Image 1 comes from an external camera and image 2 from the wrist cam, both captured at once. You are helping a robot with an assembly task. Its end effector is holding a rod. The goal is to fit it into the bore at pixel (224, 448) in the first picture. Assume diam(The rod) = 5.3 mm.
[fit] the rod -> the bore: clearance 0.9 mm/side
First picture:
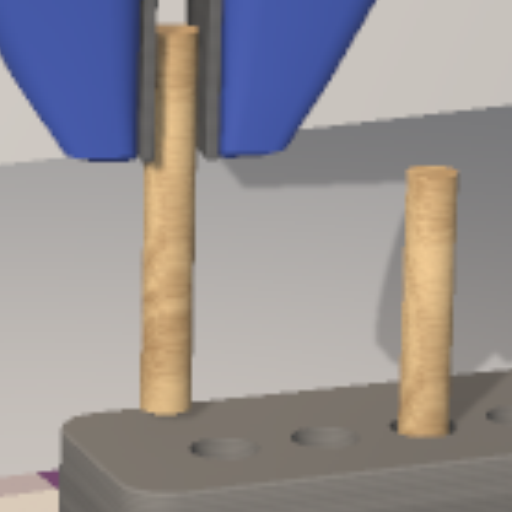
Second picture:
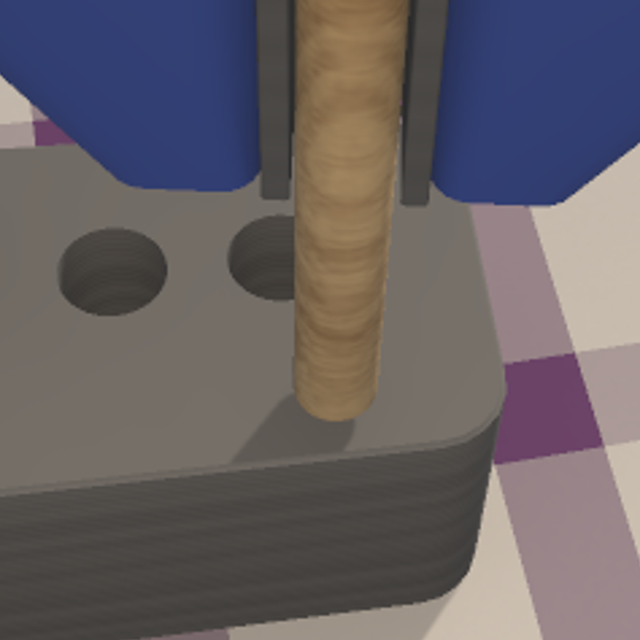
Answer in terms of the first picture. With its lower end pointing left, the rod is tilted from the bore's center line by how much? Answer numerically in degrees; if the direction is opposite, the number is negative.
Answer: 0
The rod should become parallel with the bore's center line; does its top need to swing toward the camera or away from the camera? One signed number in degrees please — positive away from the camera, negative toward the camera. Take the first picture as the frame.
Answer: 0
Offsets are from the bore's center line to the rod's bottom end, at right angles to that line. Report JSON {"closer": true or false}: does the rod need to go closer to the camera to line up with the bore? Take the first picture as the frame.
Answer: {"closer": true}
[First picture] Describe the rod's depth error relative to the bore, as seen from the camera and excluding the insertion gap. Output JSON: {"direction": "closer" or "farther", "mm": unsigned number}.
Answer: {"direction": "farther", "mm": 10}
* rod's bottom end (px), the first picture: (165, 406)
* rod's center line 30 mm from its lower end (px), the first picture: (171, 122)
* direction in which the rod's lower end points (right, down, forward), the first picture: [-0.03, 0.99, 0.15]
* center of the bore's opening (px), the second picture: (280, 257)
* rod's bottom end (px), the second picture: (335, 385)
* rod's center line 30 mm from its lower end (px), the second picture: (349, 64)
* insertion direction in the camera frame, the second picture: [-0.13, 0.55, 0.82]
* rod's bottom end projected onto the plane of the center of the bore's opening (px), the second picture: (335, 395)
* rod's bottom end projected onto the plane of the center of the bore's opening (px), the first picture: (165, 418)
